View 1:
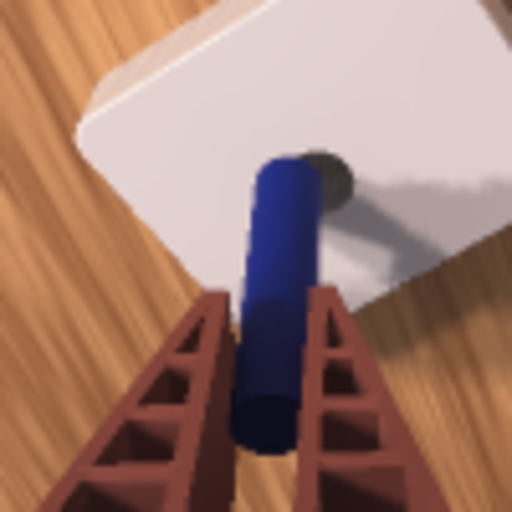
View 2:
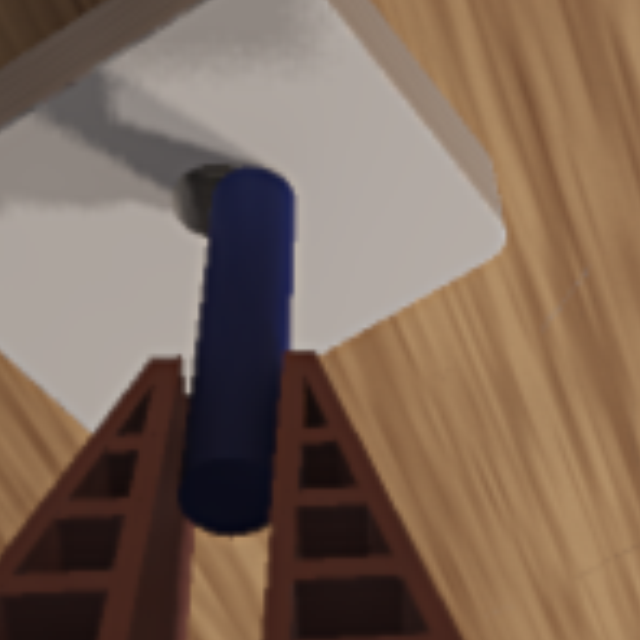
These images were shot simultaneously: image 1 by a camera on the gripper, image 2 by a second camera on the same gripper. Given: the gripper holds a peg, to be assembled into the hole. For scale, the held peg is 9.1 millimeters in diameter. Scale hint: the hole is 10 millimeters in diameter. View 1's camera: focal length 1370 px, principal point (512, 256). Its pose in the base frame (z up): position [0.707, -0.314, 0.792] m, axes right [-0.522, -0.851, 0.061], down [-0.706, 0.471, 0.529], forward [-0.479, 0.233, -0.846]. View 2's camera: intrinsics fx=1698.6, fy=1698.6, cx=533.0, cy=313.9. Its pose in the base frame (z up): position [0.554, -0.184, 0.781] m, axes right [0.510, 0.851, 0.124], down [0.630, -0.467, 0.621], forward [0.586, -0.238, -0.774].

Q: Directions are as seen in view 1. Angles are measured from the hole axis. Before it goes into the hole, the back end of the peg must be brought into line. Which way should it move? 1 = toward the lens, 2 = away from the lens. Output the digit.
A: 1

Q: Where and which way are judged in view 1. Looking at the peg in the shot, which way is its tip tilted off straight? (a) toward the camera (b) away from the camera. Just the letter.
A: a

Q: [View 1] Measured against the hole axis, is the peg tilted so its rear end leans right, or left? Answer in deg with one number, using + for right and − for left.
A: 2.4

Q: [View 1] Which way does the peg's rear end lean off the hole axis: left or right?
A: right
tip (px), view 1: (288, 185)
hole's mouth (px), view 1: (318, 182)
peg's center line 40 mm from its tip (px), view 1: (274, 373)
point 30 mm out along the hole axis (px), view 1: (303, 305)
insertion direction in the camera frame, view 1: [-0.06, -0.53, 0.85]
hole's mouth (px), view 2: (217, 202)
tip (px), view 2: (254, 202)
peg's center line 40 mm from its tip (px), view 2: (236, 433)
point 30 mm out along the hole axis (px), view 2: (210, 380)
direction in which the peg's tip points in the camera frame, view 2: [-0.09, -0.58, 0.81]
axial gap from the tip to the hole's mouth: 0 mm
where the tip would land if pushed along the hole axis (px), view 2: (254, 200)
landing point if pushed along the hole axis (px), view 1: (289, 183)
